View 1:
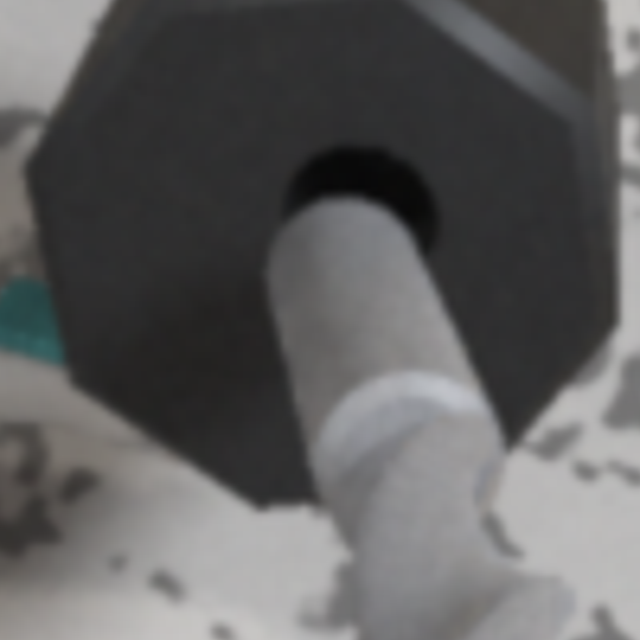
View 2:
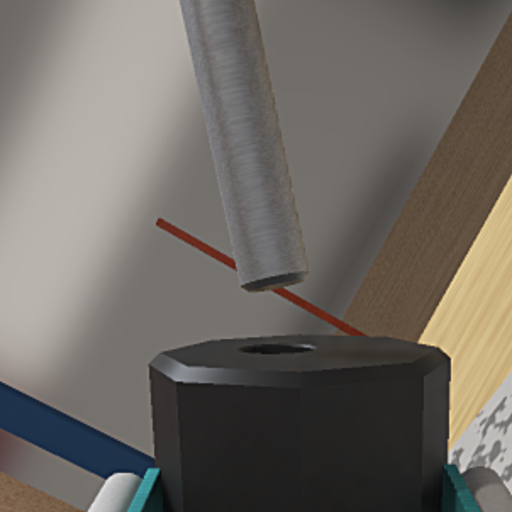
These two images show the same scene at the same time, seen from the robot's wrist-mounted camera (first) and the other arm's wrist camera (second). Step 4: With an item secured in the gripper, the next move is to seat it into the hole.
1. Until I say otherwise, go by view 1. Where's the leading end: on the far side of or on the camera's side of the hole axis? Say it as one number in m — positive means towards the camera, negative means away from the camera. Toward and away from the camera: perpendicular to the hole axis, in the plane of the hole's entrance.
-0.0001

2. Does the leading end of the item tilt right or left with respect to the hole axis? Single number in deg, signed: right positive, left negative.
-8

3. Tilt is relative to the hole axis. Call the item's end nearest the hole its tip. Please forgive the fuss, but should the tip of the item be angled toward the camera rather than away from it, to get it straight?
Yes
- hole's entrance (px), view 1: (357, 221)
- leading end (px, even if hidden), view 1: (341, 270)
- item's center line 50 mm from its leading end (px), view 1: (408, 458)
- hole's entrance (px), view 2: (277, 348)
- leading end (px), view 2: (276, 286)
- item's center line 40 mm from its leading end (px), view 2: (226, 45)
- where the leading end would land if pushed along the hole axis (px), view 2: (278, 348)
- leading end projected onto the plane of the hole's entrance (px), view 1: (352, 221)

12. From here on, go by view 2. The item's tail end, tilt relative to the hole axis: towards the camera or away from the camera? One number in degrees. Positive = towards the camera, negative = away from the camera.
-8

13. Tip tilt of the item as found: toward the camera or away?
As found, the tip is tilted 8° toward the camera.

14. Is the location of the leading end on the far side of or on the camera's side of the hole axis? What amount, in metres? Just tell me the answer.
camera's side, 0.0004 m

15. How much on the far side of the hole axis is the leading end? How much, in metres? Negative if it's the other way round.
-0.0004

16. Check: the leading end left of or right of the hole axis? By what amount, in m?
right, 0.0001 m
